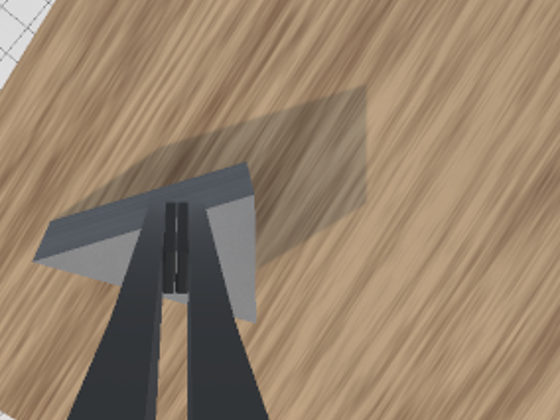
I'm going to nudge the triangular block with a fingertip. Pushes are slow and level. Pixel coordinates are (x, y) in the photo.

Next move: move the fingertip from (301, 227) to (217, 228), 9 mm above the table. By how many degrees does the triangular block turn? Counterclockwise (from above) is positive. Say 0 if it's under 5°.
0

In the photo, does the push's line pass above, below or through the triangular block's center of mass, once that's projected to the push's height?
Through it

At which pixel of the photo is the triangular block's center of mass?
(181, 238)
